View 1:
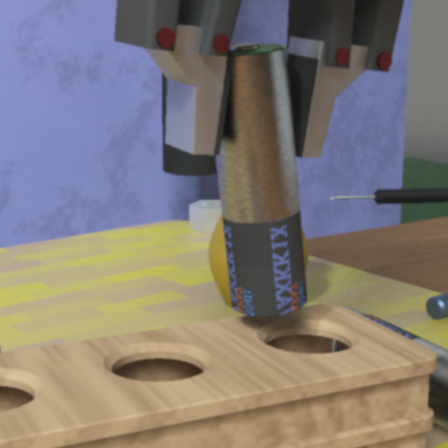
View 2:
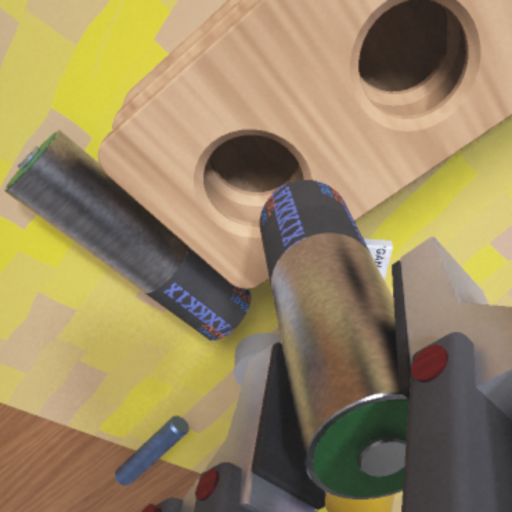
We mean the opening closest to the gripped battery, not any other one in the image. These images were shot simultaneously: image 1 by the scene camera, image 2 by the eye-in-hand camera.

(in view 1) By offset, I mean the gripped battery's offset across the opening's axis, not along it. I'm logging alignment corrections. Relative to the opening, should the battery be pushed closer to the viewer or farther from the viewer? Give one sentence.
It should be pushed closer to the viewer.

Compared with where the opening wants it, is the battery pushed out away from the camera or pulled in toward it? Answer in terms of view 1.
Pushed out

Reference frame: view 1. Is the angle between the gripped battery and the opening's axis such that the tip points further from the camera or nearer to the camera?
Further

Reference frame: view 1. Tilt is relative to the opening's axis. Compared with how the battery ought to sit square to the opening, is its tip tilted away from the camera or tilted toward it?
Away from the camera

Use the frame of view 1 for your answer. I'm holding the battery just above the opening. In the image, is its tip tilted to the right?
Yes

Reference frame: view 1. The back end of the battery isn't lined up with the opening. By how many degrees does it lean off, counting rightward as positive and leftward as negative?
-6°
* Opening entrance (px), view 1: x=308, y=335
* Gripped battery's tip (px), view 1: x=269, y=302
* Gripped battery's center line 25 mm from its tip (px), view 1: x=261, y=216
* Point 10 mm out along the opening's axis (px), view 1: x=309, y=300
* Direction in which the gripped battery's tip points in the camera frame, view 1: [0.12, 0.95, 0.28]
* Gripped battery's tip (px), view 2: x=304, y=222
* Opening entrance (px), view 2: x=254, y=187
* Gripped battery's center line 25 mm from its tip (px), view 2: x=323, y=277
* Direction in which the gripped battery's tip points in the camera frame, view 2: [-0.21, -0.59, 0.78]
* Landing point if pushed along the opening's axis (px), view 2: x=302, y=207
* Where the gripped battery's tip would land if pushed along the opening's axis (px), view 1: x=268, y=326
